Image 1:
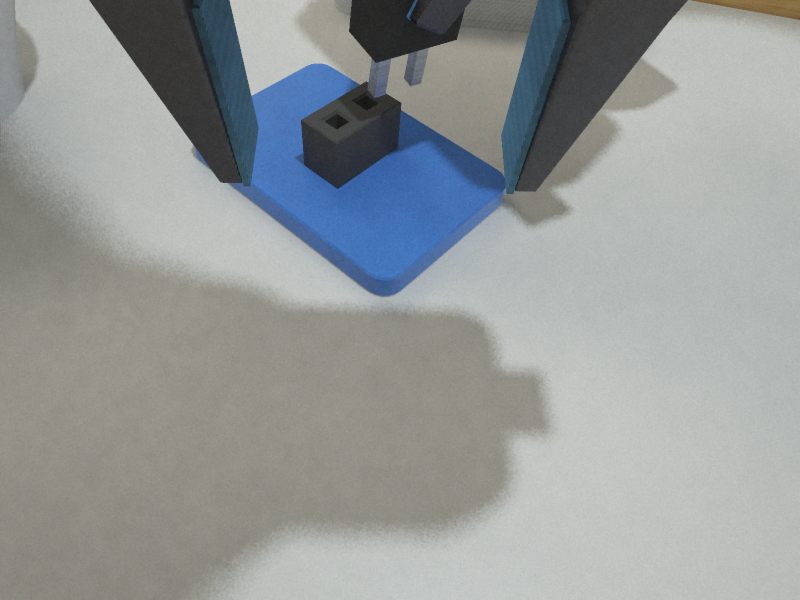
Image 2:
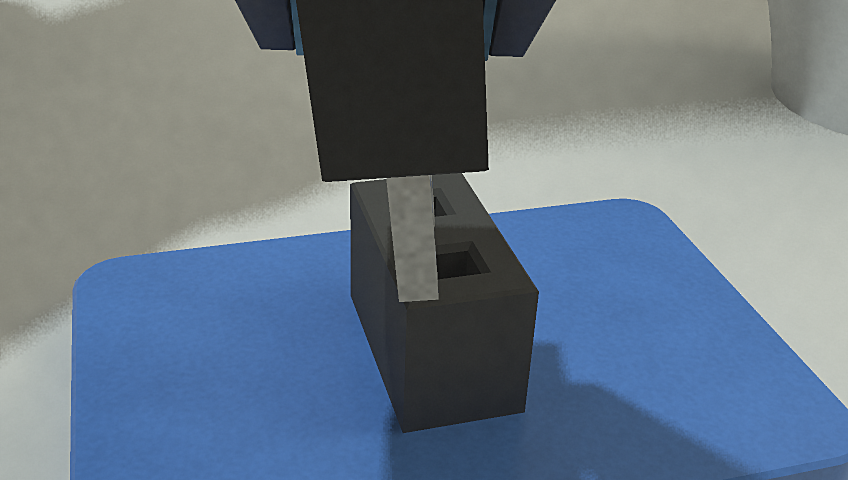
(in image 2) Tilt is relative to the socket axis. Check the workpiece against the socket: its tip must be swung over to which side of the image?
Left

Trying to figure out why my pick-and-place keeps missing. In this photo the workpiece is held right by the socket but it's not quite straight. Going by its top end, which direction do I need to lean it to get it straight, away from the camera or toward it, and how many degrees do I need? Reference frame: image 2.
Away from the camera, 2.2°

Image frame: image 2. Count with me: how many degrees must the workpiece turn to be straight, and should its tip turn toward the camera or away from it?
2.2 degrees, toward the camera.

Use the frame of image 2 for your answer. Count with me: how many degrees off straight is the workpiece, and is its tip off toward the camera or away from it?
2.2 degrees, away from the camera.

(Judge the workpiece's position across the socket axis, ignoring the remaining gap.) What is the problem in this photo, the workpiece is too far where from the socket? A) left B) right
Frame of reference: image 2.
A

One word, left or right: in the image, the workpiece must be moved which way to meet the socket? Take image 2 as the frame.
right

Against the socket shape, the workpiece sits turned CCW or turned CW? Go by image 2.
CW

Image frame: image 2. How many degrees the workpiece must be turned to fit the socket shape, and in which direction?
14.9° counterclockwise

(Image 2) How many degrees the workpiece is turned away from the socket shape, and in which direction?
14.9° clockwise

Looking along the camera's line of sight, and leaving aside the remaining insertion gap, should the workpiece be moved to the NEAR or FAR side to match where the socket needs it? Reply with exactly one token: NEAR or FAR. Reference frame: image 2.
FAR
